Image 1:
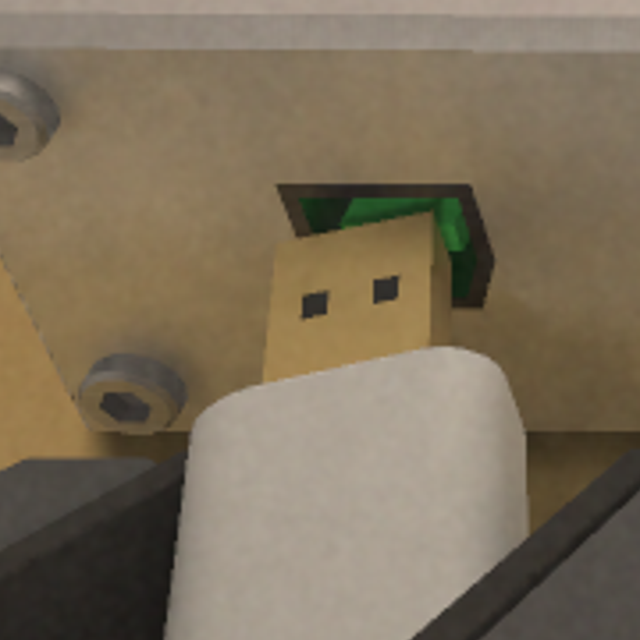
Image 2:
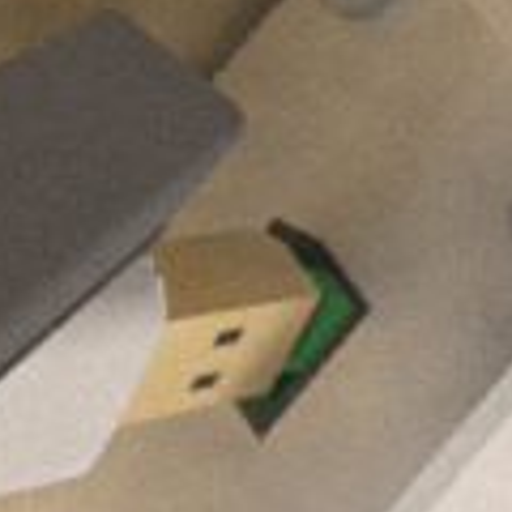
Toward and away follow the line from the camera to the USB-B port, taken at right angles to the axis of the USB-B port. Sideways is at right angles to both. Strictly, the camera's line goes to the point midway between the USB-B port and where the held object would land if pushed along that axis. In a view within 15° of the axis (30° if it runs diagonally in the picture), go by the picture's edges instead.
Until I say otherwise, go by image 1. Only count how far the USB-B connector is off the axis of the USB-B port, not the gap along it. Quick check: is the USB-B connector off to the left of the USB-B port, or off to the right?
It's off to the left.

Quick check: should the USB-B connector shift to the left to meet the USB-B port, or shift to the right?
It should shift to the right.

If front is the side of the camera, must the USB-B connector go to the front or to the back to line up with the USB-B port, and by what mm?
To the front, 0.8 mm.

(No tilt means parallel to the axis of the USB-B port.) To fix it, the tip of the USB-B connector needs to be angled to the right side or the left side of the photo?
It needs to be angled to the right side.
